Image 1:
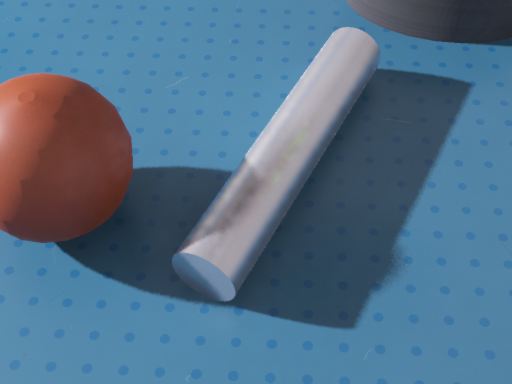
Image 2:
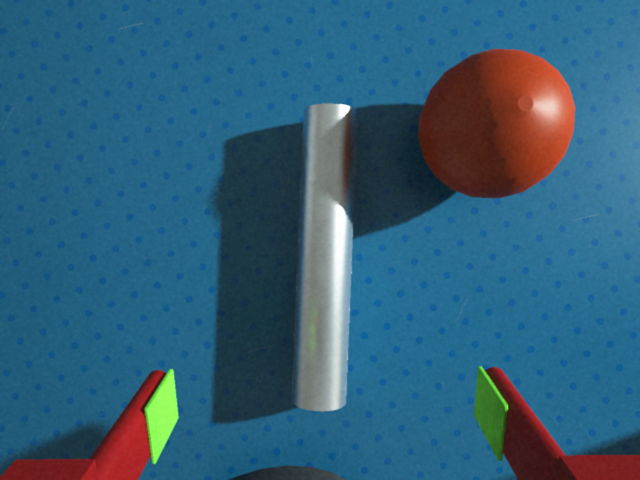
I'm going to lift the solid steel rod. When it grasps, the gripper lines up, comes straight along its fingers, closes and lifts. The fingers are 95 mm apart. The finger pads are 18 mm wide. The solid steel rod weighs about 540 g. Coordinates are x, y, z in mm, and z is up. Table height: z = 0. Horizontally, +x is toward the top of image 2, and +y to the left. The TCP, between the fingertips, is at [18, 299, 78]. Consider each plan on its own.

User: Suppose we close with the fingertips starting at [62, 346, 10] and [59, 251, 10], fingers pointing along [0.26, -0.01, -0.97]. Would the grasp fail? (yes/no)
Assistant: no

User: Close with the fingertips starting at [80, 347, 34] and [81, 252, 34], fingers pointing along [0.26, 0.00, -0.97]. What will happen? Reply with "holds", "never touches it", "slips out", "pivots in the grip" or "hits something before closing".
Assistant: never touches it

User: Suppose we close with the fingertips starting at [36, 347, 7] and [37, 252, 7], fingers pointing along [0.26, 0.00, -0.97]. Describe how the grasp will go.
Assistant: It's held firmly, and lifts cleanly.

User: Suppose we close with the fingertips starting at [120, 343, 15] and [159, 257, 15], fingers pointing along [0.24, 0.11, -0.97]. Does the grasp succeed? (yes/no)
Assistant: no

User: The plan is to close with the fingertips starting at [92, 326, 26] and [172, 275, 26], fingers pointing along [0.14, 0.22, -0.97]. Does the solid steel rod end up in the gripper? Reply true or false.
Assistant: false

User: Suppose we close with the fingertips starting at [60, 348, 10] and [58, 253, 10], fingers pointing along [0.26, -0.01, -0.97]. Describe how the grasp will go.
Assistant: It's held firmly, and lifts cleanly.

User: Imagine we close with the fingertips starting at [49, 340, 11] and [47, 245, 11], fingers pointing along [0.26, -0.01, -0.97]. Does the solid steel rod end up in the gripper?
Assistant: Yes.
